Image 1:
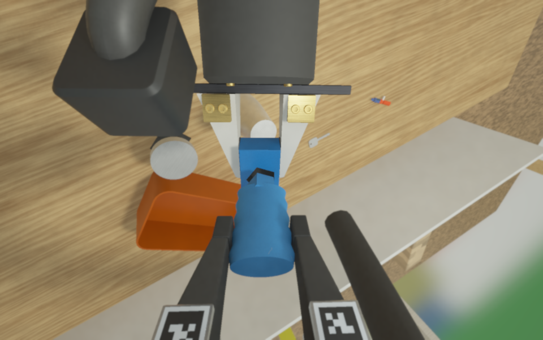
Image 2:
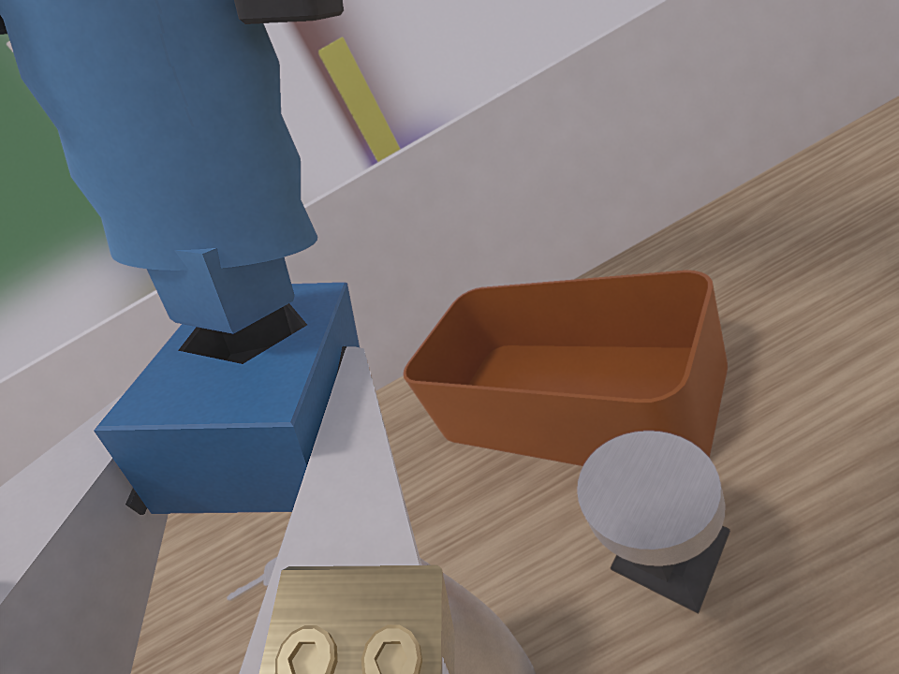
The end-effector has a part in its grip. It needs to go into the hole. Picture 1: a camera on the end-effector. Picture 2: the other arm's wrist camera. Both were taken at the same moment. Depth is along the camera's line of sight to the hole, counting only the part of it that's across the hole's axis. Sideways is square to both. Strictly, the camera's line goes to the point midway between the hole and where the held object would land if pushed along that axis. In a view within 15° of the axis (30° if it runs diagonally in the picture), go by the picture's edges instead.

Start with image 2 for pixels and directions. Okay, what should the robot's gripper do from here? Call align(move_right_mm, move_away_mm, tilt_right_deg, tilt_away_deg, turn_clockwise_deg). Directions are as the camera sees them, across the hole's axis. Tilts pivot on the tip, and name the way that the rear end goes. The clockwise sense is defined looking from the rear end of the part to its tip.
align(0.0, 0.0, 0, 0, 0)
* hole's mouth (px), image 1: [261, 179]
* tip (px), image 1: [261, 183]
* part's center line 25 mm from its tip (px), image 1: [261, 207]
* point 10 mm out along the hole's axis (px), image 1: [261, 188]
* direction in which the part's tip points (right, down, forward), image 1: [-0.04, -0.54, 0.84]
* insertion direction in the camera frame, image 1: [-0.04, -0.54, 0.84]
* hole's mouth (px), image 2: [245, 326]
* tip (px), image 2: [236, 302]
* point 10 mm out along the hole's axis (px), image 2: [227, 277]
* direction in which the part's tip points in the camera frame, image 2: [0.04, 0.81, 0.59]
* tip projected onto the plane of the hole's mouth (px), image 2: [245, 326]
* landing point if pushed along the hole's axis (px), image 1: [261, 179]
